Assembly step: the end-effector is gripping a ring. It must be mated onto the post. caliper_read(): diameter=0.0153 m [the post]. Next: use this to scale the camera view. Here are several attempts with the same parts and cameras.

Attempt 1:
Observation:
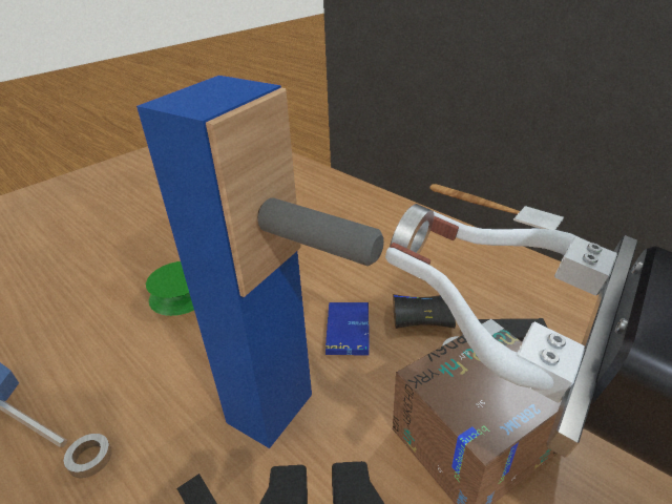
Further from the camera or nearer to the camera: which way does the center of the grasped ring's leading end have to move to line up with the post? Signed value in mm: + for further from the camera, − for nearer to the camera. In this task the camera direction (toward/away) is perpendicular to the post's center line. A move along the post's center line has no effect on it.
-12

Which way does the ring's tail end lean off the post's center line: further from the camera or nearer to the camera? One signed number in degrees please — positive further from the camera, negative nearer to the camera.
3.3

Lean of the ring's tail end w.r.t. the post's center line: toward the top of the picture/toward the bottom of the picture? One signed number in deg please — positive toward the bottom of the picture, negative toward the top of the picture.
8.0

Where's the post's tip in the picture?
[377, 249]

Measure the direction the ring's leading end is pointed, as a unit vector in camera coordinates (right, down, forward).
[-0.82, -0.42, 0.38]

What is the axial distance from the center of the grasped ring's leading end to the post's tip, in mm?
4 mm

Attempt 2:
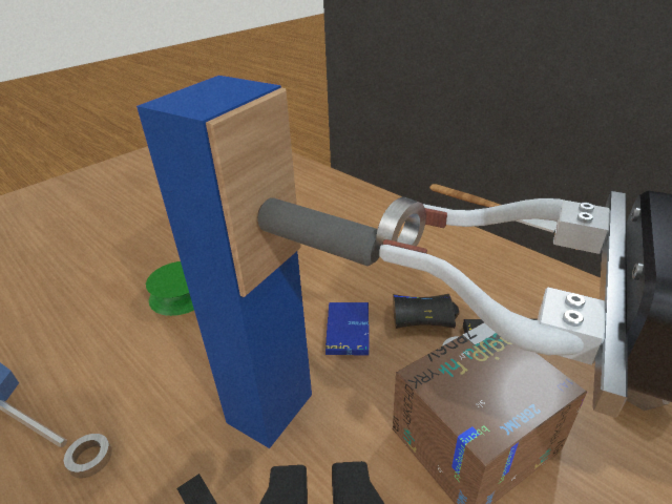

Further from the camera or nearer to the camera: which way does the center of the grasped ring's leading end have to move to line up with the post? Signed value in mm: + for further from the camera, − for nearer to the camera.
-5

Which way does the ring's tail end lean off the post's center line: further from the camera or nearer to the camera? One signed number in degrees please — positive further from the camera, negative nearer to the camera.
-6.8

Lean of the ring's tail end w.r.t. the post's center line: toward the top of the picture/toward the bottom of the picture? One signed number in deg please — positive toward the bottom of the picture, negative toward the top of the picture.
5.3

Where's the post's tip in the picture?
[377, 249]

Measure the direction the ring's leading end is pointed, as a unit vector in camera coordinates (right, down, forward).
[-0.76, -0.36, 0.54]

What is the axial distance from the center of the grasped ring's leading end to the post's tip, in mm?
2 mm

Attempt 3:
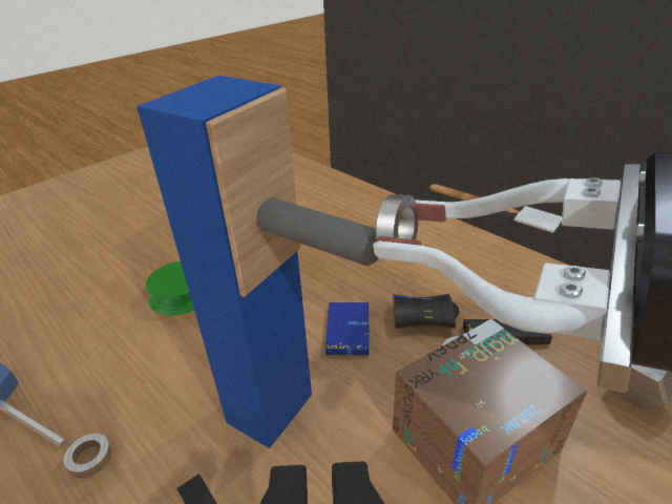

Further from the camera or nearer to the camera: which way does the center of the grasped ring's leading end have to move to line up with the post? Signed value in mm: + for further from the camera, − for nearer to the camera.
1

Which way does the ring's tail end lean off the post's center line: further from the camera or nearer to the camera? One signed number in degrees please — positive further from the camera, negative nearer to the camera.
-2.9

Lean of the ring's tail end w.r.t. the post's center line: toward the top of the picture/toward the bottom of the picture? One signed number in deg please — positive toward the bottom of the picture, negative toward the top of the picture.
-10.0

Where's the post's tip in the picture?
[377, 249]

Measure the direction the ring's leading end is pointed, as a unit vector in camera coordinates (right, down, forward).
[-0.86, -0.11, 0.49]

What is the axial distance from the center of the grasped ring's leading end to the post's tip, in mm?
2 mm

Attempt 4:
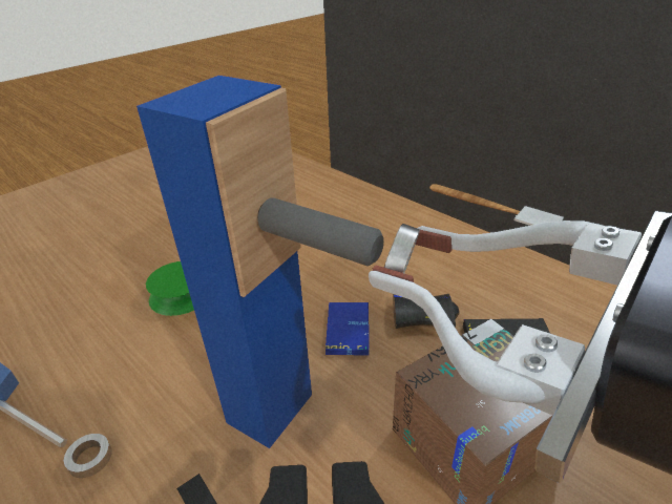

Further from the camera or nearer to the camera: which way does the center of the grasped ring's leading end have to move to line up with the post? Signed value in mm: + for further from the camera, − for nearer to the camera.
0

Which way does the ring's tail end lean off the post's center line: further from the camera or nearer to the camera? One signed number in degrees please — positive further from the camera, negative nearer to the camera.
15.9

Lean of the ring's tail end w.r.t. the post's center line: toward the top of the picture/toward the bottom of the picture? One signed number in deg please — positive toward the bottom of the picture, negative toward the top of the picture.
2.6

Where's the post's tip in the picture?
[377, 249]

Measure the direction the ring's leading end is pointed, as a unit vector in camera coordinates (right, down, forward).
[-0.92, -0.35, 0.18]

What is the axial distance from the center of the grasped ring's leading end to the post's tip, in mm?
6 mm

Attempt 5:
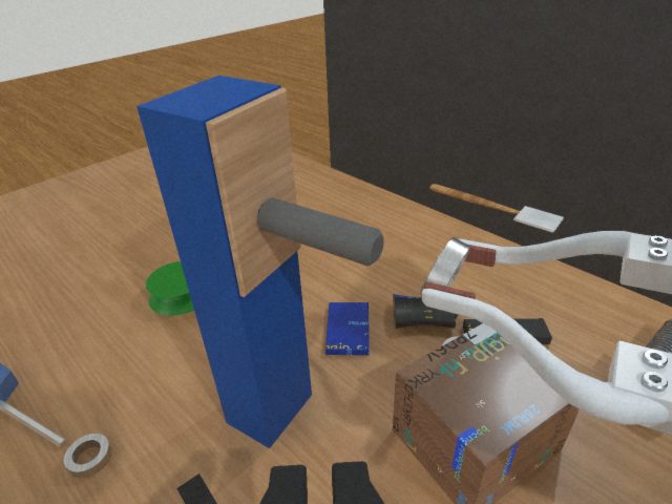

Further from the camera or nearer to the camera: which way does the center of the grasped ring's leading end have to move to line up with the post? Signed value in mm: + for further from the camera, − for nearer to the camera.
3

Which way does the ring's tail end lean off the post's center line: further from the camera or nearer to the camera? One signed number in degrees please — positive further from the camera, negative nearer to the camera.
8.7

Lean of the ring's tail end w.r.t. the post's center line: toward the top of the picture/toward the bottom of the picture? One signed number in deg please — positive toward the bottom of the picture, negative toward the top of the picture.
11.1

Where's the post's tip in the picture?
[377, 249]

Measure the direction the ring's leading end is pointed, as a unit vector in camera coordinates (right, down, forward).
[-0.83, -0.48, 0.29]

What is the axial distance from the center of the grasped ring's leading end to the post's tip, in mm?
25 mm

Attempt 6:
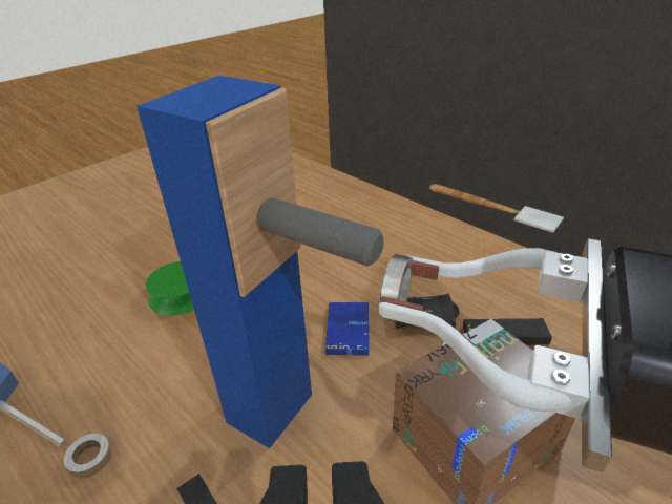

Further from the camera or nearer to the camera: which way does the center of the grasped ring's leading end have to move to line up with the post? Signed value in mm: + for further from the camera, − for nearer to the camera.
-17

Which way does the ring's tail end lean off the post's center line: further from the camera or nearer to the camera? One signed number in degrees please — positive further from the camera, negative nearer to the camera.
7.0

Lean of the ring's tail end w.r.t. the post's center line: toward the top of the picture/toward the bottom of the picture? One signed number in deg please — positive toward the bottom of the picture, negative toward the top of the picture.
-6.1

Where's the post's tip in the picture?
[377, 249]

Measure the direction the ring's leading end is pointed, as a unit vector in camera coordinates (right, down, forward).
[-0.92, -0.20, 0.33]

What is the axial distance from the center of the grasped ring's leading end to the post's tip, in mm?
3 mm

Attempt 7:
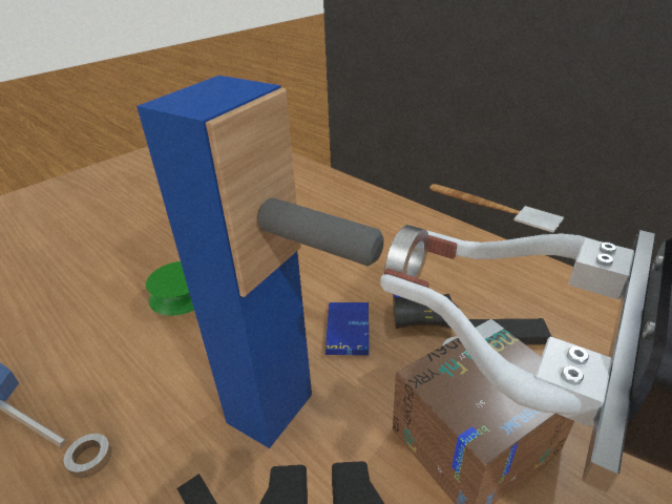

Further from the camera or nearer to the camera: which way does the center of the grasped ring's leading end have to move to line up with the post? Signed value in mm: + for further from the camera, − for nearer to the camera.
0

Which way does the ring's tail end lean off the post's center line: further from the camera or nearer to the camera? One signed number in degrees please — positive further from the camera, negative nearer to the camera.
0.0

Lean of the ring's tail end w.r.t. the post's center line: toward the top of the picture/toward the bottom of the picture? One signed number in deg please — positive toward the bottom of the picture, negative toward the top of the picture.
0.0

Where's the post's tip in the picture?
[377, 249]

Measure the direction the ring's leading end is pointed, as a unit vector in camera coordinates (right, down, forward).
[-0.85, -0.29, 0.44]

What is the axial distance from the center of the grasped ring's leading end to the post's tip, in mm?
9 mm

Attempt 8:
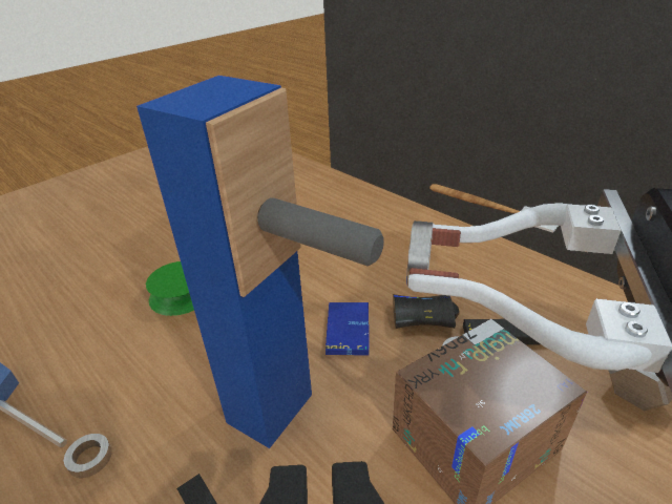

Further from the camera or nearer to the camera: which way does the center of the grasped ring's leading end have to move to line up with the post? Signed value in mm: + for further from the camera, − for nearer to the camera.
2

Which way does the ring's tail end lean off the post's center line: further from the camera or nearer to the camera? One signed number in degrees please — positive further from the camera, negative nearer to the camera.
14.4

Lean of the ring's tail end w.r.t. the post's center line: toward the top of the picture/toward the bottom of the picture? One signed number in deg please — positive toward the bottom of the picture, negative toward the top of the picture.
-11.8

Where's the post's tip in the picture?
[377, 249]

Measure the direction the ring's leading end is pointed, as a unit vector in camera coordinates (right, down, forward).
[-0.97, -0.10, 0.21]

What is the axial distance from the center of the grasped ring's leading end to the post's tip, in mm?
14 mm
